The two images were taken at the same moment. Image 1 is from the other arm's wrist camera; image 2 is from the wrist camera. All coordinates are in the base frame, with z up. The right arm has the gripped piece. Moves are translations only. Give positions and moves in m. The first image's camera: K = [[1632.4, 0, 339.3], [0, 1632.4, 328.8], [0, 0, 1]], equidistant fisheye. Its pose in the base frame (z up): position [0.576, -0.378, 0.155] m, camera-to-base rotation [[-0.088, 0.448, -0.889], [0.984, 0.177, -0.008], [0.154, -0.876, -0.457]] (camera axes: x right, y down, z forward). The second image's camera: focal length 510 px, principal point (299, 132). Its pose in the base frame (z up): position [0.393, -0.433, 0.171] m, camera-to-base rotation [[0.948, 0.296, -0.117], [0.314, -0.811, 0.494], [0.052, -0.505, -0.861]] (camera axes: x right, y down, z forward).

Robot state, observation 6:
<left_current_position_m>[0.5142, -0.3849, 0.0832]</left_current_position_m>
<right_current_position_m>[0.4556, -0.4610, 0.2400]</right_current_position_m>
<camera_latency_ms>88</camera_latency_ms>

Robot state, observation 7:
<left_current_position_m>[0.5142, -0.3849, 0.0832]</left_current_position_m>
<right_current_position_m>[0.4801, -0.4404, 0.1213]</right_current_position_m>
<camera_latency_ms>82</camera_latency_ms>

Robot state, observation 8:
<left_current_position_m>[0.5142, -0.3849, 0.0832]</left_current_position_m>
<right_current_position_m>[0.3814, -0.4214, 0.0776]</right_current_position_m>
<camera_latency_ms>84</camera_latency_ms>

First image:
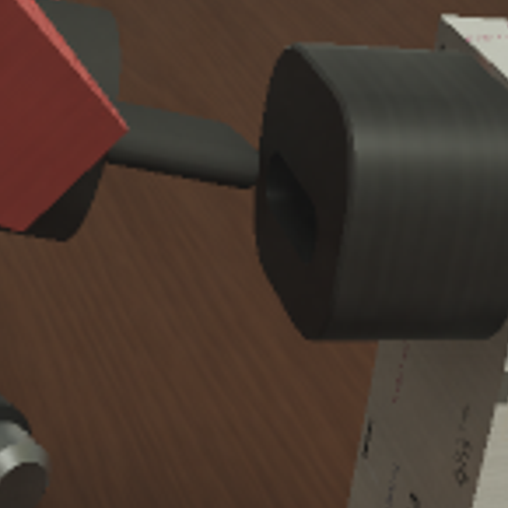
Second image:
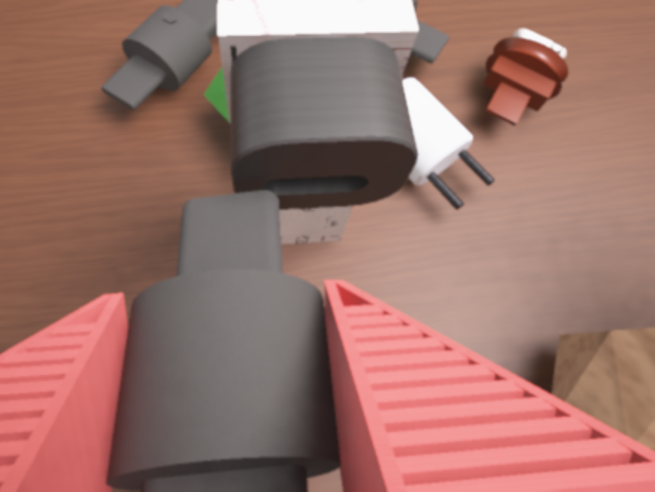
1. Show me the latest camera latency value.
84 ms
